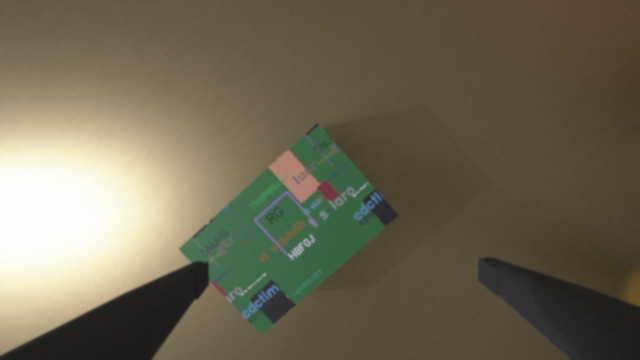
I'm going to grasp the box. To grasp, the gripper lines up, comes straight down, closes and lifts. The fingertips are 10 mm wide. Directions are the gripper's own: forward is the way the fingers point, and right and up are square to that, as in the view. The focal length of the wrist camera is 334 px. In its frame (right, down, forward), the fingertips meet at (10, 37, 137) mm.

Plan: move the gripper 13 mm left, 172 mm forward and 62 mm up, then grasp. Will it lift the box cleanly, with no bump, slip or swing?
No.
